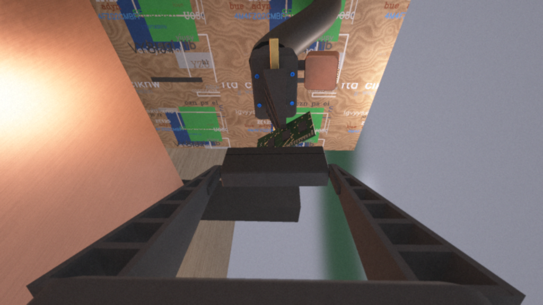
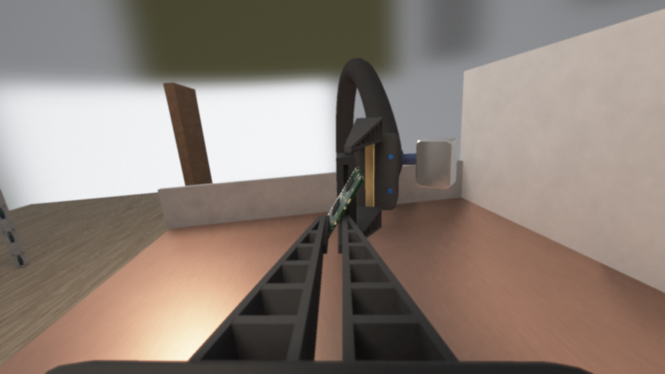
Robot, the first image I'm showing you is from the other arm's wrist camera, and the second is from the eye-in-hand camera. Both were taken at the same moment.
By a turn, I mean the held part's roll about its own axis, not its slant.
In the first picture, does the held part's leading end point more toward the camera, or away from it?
toward

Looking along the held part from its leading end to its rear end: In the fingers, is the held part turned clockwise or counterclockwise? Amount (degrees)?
counterclockwise, 31.2°
